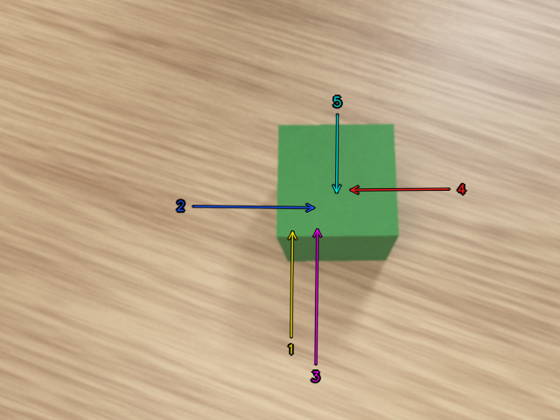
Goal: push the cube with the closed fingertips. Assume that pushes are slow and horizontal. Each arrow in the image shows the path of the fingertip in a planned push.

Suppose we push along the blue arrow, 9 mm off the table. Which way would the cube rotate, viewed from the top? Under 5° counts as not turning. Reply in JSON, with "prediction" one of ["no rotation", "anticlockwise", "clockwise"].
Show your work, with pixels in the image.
The push goes from (193, 206) to (313, 207).
In the image, it goes mostly right.
The center of mass is at (336, 198). Projected to the push's height, it's at (336, 207).
The push's line passes through the center of mass.
Pushing right, through the center of mass, slides it with almost no turn.
Answer: {"prediction": "no rotation"}
